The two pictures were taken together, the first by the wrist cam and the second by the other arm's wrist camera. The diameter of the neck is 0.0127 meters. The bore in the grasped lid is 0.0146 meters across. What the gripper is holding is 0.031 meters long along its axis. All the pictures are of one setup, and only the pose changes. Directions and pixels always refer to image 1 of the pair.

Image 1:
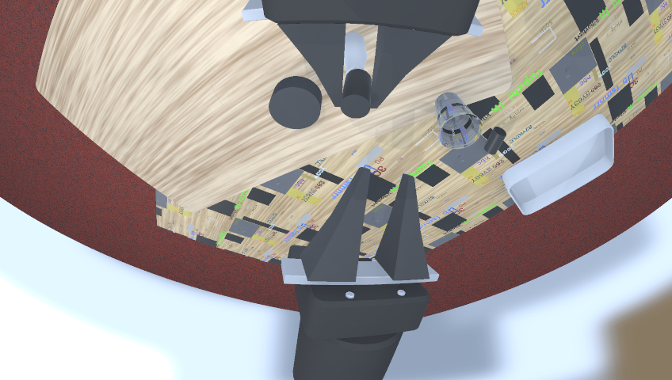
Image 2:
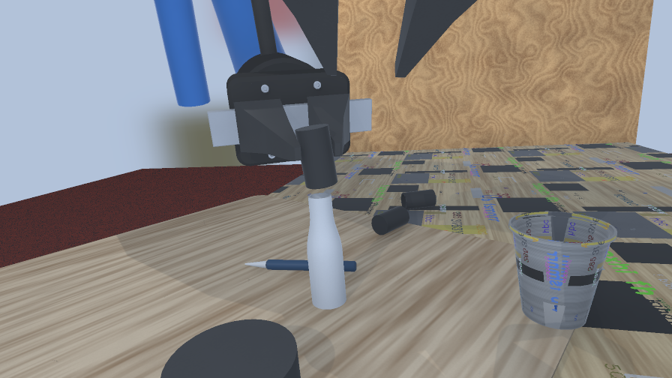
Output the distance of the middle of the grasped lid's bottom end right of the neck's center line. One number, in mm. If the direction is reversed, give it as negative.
+2

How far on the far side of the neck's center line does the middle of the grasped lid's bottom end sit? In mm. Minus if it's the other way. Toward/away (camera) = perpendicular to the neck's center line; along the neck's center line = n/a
0

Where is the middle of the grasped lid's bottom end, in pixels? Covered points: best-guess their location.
(358, 79)

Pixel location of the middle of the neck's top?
(355, 75)

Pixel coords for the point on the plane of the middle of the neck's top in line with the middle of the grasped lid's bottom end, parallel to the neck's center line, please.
(358, 75)

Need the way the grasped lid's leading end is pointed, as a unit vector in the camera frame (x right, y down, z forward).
[0.12, -0.81, 0.57]

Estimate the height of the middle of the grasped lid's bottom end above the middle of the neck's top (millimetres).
6

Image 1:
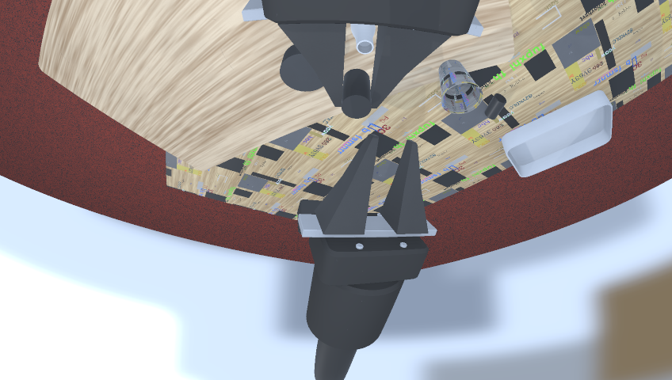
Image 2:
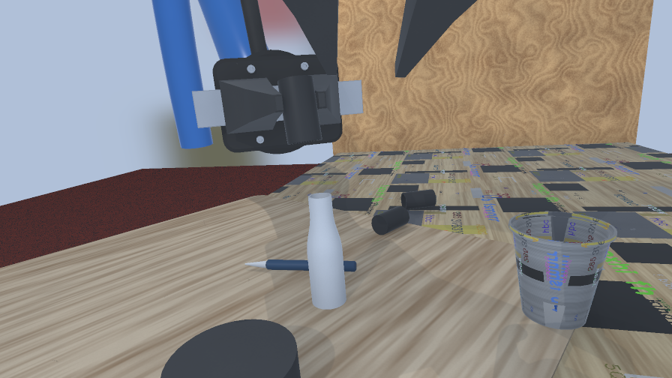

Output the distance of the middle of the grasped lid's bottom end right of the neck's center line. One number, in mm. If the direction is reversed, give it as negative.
-7

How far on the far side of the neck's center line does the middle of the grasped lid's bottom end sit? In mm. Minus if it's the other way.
+6

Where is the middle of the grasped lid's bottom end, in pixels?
(356, 79)

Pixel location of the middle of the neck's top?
(365, 47)

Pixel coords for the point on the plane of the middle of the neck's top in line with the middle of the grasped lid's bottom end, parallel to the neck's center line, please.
(355, 54)

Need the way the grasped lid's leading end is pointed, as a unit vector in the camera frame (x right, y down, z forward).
[0.06, -0.82, 0.57]

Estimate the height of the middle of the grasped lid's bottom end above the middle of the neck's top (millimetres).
30

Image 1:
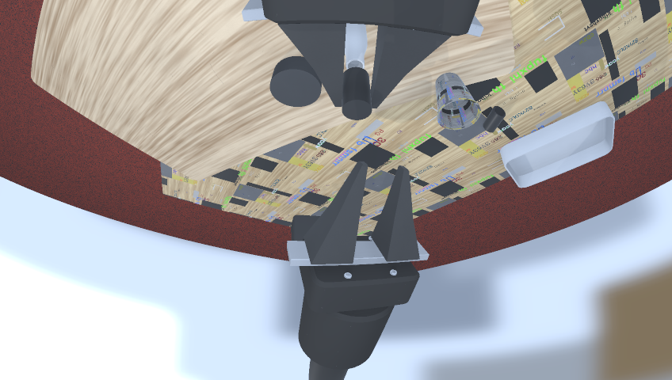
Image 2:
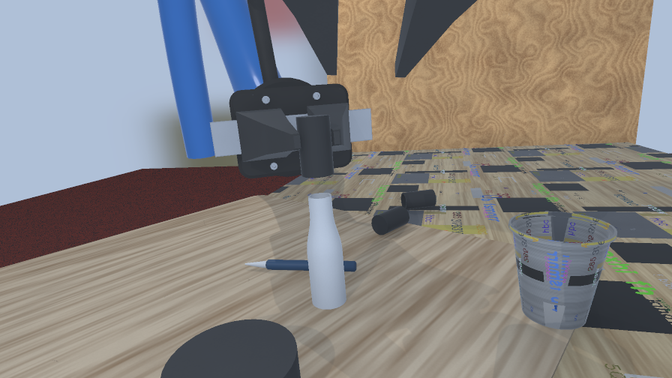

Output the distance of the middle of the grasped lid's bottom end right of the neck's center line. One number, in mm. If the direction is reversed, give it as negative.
0

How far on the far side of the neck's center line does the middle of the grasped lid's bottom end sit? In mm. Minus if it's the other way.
0

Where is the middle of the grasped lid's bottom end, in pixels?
(355, 77)

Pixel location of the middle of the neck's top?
(355, 66)

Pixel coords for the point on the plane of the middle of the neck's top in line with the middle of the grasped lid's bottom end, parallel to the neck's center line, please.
(355, 66)

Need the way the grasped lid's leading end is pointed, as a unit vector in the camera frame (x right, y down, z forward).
[0.02, -0.90, 0.45]

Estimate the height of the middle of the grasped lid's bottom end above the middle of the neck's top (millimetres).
12

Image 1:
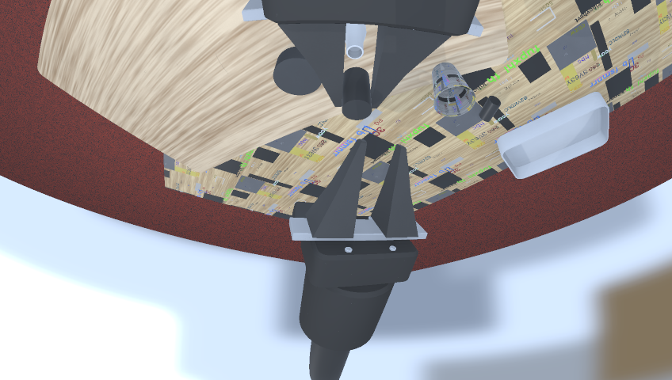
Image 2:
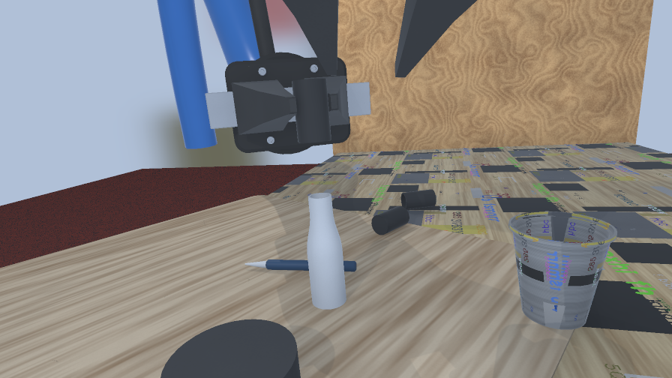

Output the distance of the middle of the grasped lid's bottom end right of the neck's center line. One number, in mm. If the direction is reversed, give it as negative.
0

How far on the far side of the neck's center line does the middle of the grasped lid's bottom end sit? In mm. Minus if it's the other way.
0

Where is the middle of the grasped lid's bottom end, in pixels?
(355, 77)

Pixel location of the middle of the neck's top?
(354, 52)

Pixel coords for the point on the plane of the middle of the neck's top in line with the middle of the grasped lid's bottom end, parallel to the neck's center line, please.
(354, 52)

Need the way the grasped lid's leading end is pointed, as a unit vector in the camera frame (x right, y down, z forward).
[0.03, -0.89, 0.45]

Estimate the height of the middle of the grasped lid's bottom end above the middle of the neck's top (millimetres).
29

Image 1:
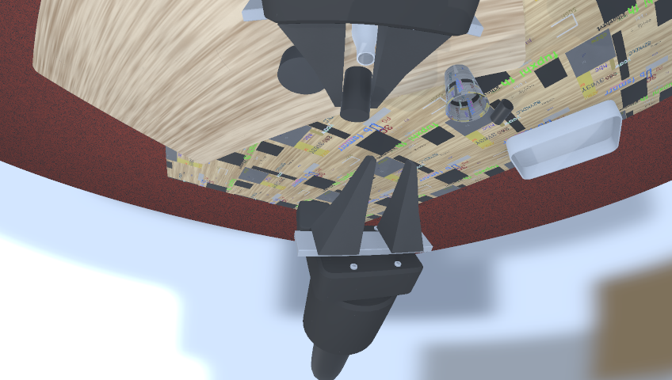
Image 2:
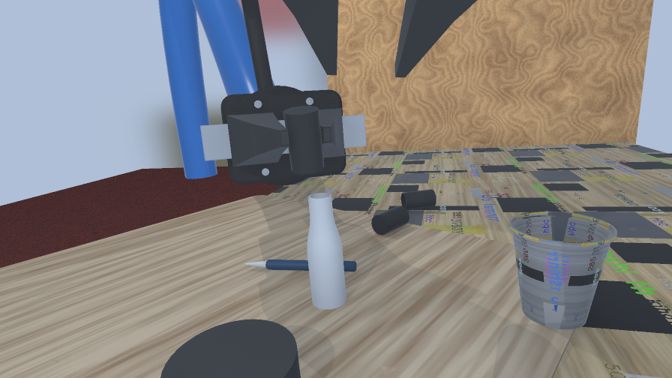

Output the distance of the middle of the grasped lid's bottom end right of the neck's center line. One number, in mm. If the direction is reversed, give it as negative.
-5

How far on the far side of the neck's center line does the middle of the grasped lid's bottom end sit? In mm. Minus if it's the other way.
-1

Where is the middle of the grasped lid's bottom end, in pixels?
(358, 73)

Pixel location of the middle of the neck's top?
(365, 58)

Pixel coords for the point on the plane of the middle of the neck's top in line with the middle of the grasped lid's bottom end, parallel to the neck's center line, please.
(358, 58)

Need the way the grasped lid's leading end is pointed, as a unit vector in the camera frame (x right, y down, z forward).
[0.11, -0.98, 0.18]

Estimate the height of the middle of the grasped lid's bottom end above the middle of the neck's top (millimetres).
16
